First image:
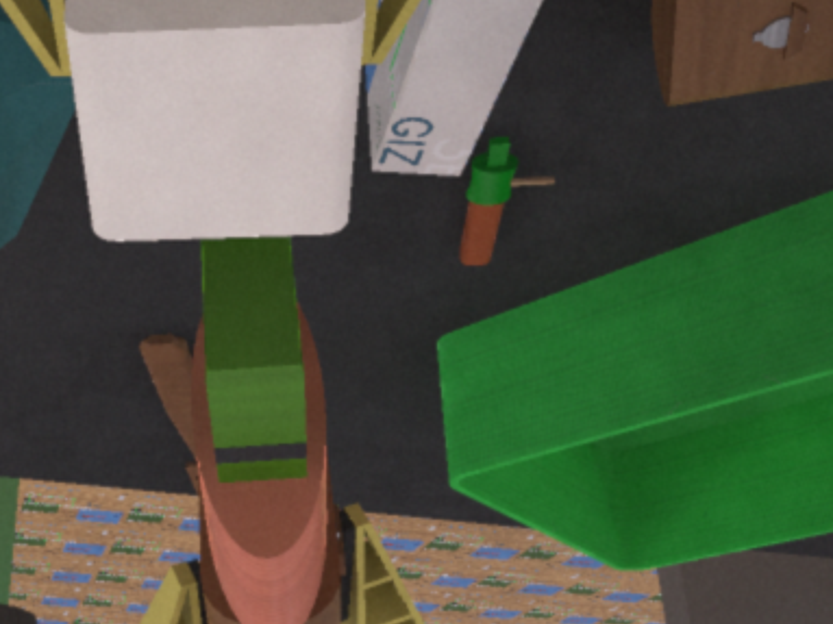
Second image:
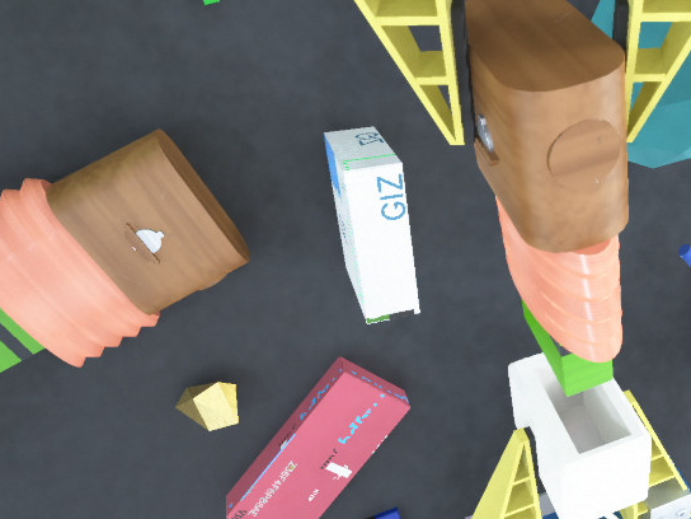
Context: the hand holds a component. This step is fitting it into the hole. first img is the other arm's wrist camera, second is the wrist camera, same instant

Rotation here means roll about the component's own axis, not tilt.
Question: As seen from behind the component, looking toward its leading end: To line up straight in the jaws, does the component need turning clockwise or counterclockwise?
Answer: Clockwise
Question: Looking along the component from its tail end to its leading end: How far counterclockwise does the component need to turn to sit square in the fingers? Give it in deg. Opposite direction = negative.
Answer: -21
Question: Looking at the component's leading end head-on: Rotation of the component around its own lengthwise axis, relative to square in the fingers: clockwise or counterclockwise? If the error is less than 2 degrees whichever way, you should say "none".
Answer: Clockwise
